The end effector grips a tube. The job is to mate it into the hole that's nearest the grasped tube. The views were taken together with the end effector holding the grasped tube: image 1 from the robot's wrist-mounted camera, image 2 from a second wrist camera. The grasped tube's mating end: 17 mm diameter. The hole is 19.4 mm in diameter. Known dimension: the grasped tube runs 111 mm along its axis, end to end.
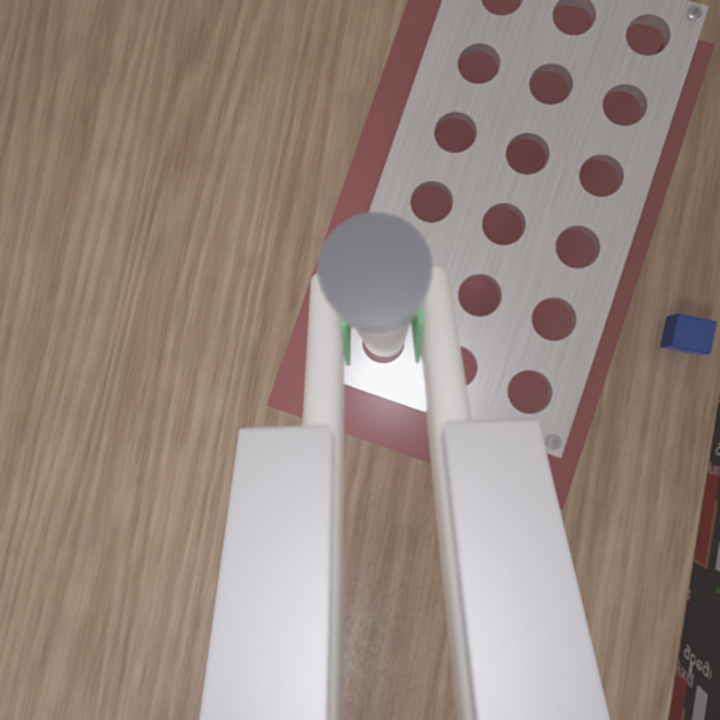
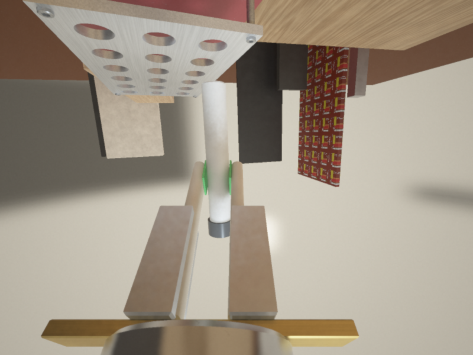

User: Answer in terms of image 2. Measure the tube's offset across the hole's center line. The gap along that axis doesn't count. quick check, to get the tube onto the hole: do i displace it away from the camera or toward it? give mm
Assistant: toward the camera, 0.8 mm
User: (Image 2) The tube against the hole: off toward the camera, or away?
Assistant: away
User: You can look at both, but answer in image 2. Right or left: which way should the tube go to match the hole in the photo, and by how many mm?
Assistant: Right, 0.9 mm
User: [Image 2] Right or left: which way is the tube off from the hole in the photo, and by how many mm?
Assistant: Left, 0.9 mm
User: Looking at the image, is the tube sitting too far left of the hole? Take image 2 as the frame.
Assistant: Yes
